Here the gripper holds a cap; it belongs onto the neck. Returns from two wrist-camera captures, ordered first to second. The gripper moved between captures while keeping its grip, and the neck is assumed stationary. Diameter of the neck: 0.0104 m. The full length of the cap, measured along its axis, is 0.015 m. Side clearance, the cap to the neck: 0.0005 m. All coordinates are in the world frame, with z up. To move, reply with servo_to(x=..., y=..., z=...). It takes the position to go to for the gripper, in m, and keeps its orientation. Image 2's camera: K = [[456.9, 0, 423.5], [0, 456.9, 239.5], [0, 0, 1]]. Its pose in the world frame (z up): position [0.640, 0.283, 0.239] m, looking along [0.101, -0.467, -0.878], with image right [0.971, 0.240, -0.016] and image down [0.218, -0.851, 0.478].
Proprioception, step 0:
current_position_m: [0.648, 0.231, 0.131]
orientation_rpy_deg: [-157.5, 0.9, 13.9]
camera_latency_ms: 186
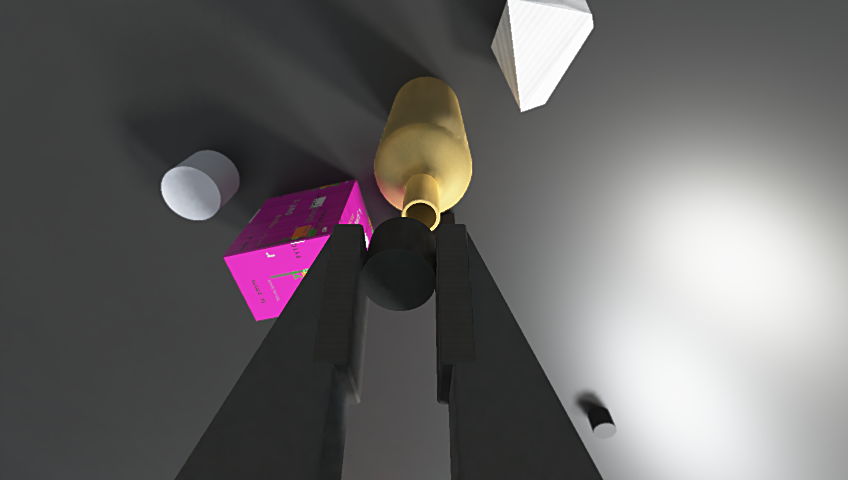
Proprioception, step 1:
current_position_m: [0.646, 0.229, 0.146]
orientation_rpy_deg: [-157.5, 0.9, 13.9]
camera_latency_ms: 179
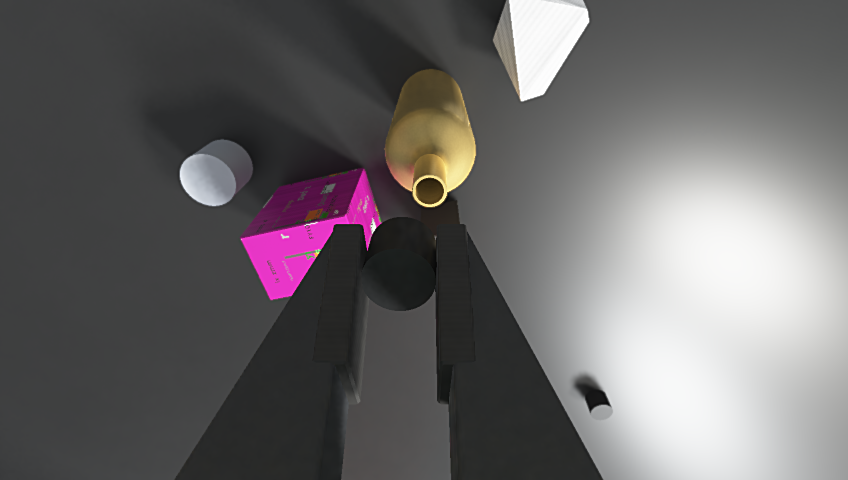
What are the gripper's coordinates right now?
[0.646, 0.229, 0.146]
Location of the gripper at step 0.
[0.648, 0.231, 0.131]
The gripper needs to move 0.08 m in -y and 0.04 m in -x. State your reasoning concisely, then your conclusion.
Now at [0.646, 0.229, 0.146]
Move by [-0.040, -0.080, 0.000]
x: 0.646 - 0.040 = 0.606
y: 0.229 - 0.080 = 0.149
z: 0.146 + 0.000 = 0.146
Answer: servo_to(x=0.606, y=0.149, z=0.146)
